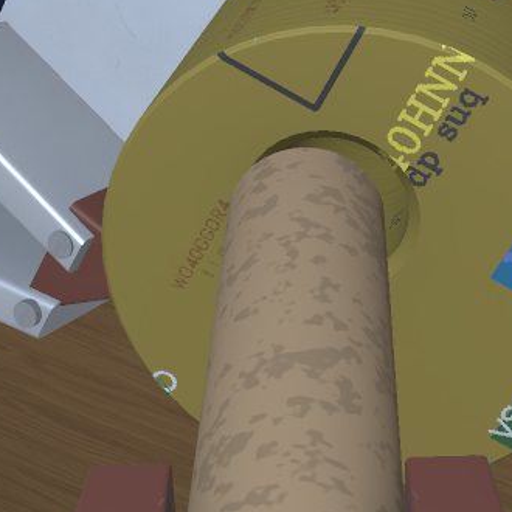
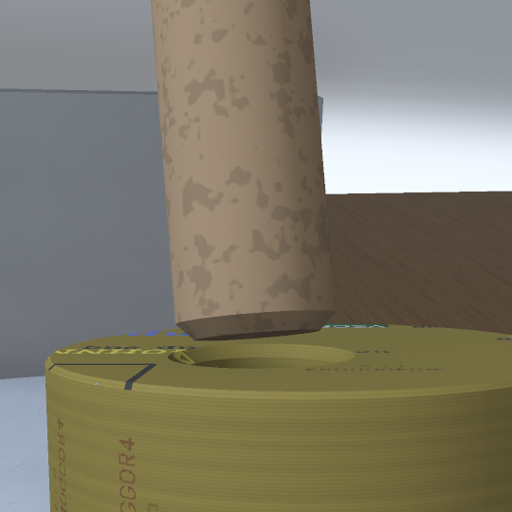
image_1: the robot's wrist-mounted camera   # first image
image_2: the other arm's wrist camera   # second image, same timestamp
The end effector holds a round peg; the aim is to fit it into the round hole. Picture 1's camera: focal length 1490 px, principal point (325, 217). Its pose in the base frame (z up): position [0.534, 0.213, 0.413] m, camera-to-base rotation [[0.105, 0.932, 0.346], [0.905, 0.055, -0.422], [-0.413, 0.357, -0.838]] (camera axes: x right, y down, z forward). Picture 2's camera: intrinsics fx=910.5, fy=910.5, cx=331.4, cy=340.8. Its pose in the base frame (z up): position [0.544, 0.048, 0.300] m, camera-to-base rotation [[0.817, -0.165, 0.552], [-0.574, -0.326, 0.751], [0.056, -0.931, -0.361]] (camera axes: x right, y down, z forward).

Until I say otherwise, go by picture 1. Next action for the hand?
Tilt the round peg's tail end 9° left and 3° to the far side, pivoting on its tip. Shift the round peg 0.003 m right and 0.001 m to the far side. Then guide it straight in.
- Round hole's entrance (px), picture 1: (329, 214)
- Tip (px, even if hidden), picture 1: (306, 211)
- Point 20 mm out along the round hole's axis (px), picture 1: (298, 294)
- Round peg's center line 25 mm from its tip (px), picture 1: (303, 316)
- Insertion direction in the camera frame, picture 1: [0.18, -0.45, 0.88]
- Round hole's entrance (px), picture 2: (262, 354)
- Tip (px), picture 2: (257, 335)
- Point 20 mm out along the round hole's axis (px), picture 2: (260, 188)
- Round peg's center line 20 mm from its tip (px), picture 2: (244, 168)
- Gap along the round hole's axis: 0.003 m
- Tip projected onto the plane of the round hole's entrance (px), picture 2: (257, 358)
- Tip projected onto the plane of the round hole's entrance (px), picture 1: (310, 201)
